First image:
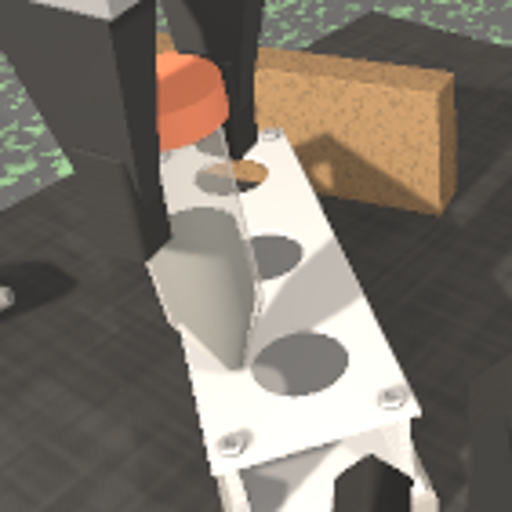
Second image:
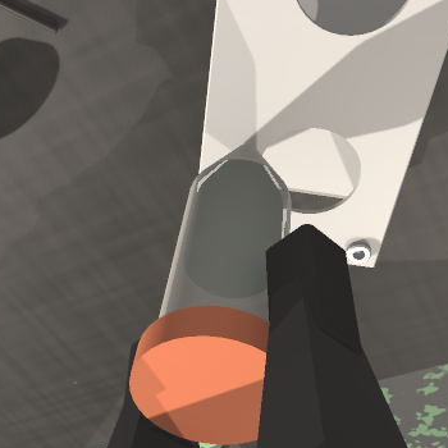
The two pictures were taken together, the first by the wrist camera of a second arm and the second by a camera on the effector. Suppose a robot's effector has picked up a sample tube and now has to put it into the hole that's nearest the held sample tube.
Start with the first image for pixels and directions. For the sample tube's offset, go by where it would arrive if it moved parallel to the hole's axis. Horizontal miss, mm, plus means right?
-15.9 mm
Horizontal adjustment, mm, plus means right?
15.9 mm
